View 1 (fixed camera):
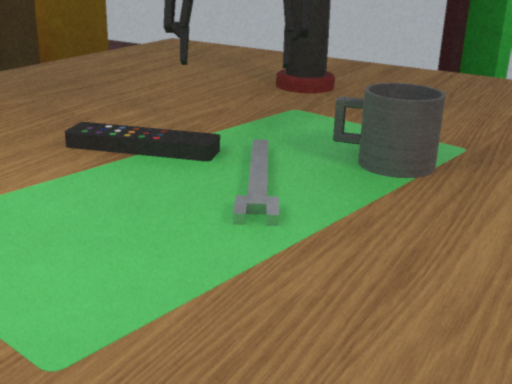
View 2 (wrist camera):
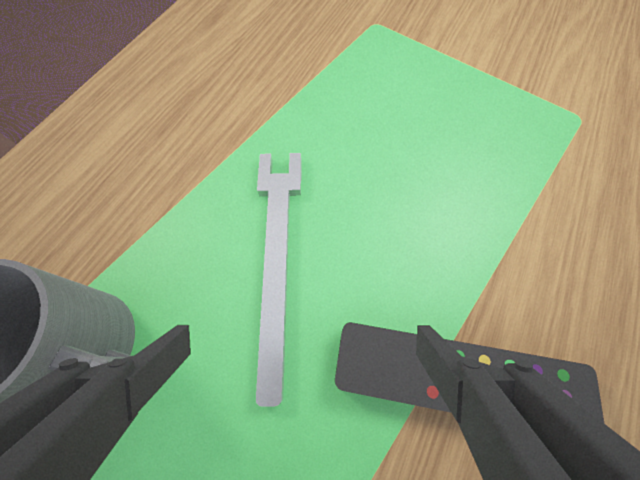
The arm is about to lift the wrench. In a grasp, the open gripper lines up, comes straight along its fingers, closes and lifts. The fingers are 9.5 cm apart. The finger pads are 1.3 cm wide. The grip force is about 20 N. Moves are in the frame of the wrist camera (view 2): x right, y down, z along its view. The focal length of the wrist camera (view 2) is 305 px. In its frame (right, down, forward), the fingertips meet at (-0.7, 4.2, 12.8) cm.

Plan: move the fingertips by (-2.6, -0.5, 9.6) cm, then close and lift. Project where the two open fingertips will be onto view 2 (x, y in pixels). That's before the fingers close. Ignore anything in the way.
(209, 290) and (338, 290)

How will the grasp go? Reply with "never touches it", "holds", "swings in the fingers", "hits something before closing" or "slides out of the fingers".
holds
